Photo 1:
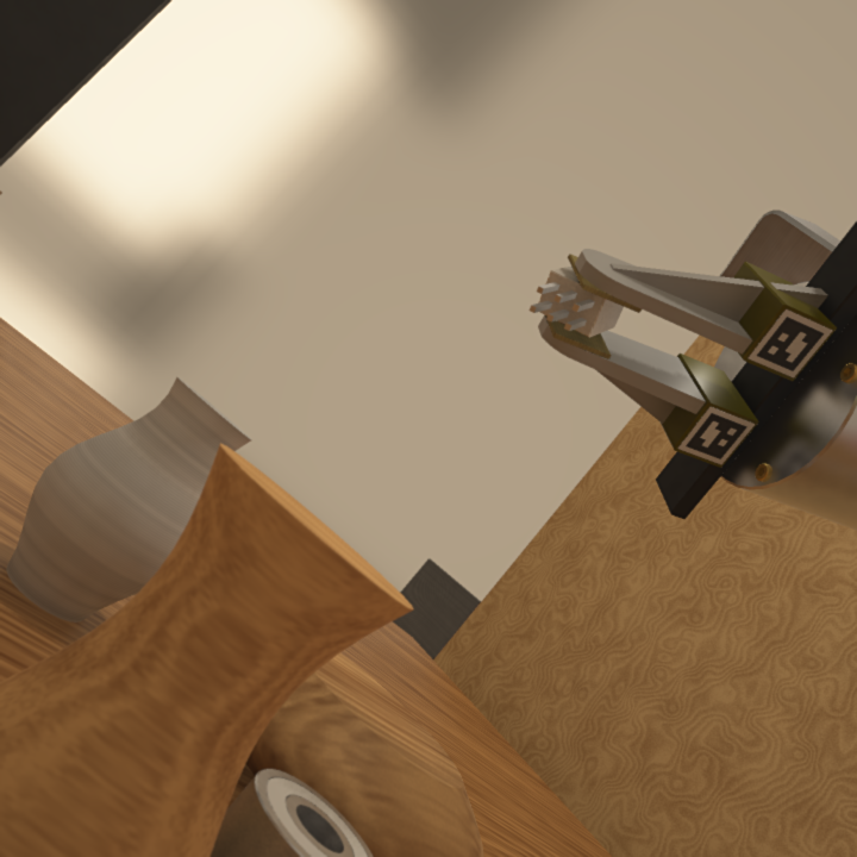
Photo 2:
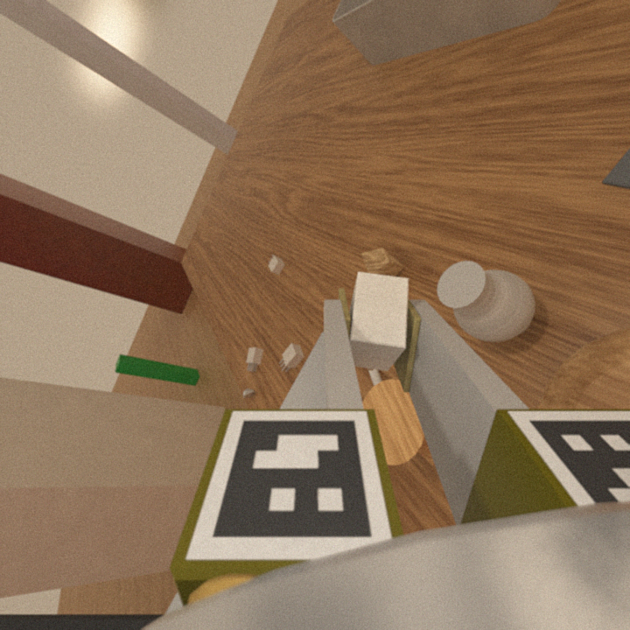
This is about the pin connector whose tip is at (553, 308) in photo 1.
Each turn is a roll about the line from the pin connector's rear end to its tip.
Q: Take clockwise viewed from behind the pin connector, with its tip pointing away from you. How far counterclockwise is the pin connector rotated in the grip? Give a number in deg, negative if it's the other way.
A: -9.0

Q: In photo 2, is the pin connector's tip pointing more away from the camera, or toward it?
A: away

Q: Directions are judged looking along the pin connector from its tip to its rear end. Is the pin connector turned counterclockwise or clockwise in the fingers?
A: counterclockwise

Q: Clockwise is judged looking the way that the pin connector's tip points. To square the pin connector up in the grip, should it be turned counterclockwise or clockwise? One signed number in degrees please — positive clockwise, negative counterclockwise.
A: -9.0
